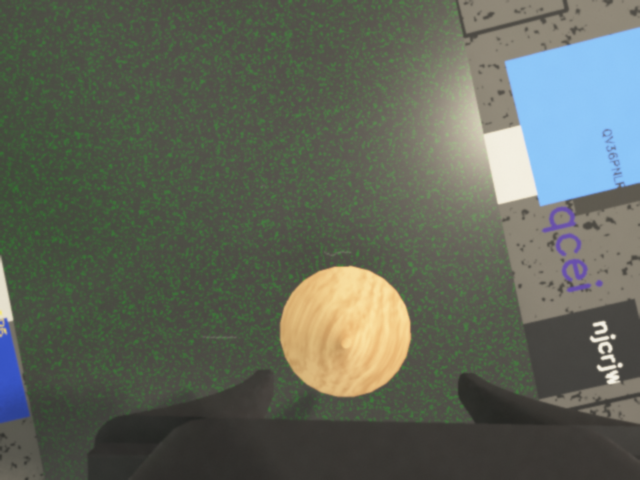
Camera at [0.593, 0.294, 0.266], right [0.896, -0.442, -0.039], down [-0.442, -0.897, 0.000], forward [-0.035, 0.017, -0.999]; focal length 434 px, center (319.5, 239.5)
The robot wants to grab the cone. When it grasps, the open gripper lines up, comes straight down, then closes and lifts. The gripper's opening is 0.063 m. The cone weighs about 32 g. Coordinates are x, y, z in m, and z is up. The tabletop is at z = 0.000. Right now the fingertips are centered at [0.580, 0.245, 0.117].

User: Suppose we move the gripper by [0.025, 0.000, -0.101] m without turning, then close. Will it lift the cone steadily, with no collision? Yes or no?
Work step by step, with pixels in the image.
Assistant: Open fingertips: [337, 306] and [448, 308]
Their height above the table: 0.016 m
Way in: a finger hits the cone at [335, 315].
Answer: No
